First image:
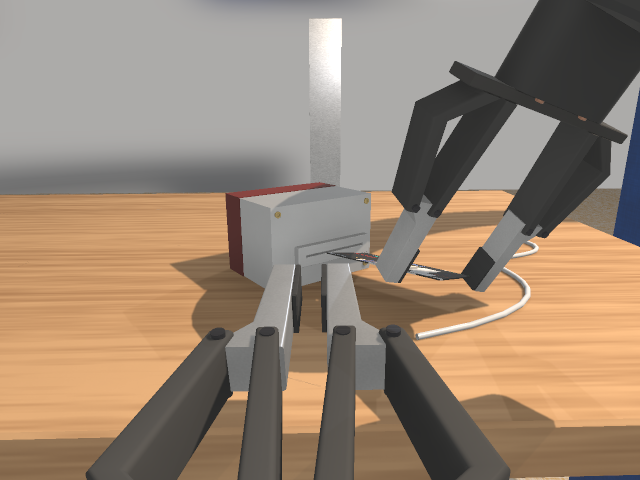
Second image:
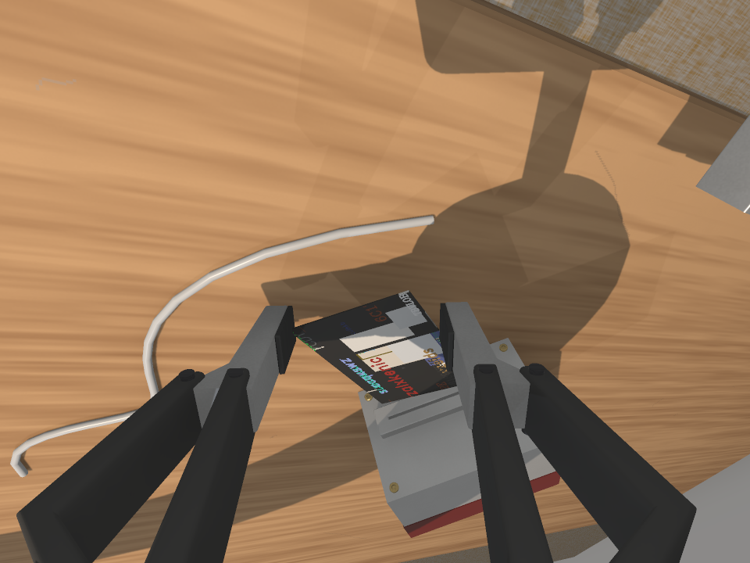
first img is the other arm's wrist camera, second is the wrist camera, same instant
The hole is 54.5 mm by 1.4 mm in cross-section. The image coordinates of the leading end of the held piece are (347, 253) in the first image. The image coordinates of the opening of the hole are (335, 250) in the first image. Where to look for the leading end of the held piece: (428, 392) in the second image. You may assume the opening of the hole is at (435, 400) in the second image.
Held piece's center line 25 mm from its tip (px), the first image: (375, 259)
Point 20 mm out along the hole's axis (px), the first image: (352, 256)
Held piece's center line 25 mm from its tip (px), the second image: (408, 373)
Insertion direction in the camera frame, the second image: [0.23, 0.65, 0.73]
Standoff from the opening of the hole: 11.1 mm
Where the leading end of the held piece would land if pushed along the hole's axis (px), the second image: (431, 401)
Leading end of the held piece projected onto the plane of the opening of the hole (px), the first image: (338, 249)

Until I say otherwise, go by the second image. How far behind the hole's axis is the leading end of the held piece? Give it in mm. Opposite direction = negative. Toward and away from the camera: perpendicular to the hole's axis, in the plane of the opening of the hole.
-0.1

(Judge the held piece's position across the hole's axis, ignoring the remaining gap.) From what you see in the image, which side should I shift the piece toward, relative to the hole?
The right

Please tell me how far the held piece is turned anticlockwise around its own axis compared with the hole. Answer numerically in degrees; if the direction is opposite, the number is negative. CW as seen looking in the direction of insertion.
-14.5

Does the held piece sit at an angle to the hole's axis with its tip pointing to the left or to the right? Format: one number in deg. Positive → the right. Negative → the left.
14.4

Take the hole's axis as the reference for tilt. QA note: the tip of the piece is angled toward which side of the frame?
Right

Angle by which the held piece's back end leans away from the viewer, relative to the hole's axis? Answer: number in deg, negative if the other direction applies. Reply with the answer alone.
-1.1
